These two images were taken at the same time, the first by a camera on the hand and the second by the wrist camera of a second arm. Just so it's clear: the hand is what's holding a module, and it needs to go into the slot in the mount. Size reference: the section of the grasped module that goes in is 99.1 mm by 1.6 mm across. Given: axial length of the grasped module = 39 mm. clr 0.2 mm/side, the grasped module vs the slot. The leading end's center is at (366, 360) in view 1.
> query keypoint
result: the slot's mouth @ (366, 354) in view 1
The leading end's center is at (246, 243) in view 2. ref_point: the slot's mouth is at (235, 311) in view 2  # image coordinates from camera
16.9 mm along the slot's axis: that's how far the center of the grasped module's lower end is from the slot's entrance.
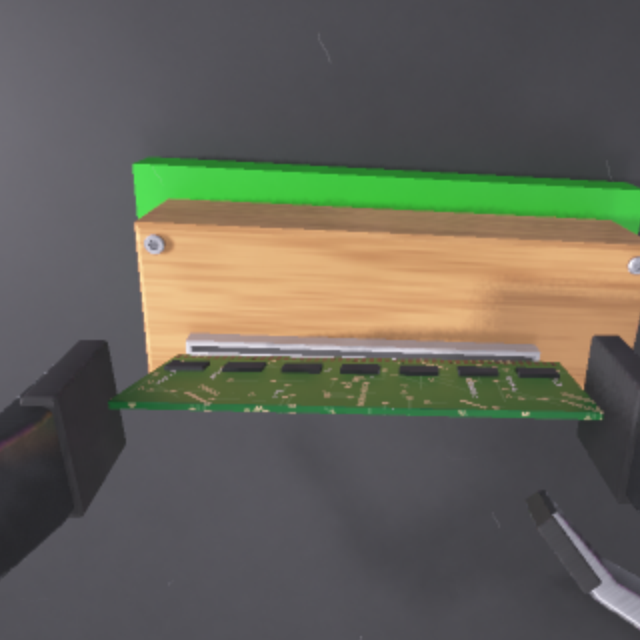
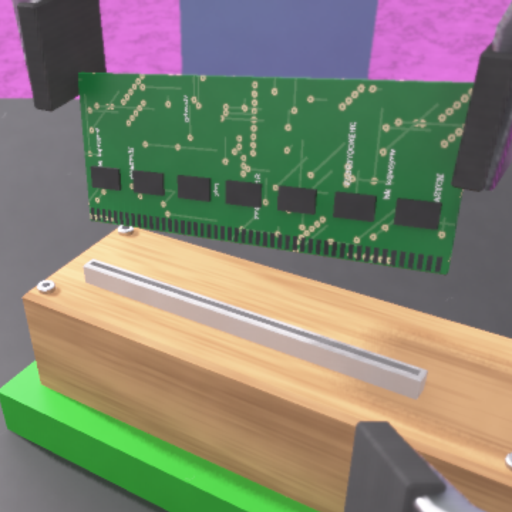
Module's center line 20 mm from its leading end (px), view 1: (359, 383)
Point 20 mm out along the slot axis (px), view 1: (368, 386)
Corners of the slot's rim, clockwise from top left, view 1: (198, 345), (528, 356), (527, 362), (198, 352)
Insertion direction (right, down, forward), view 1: [-0.05, -0.39, 0.92]
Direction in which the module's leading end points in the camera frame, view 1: [0.04, -0.23, 0.97]
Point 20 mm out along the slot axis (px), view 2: (237, 243)
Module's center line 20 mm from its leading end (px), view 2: (248, 162)
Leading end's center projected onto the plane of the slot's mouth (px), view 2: (244, 299)
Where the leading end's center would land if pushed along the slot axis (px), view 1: (364, 335)
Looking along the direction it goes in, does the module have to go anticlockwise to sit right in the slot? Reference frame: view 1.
No
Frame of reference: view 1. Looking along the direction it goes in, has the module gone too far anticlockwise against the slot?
Yes
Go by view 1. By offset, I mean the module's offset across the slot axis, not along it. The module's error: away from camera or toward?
Toward the camera.
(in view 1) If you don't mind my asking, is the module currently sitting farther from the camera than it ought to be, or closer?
closer
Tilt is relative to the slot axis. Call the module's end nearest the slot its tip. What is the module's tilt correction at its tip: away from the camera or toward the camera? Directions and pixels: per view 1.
The tip needs 10° toward the camera.
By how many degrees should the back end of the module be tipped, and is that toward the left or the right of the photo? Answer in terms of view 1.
5°, toward the right.
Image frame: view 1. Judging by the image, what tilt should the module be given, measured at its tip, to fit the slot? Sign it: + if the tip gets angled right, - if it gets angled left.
-5°
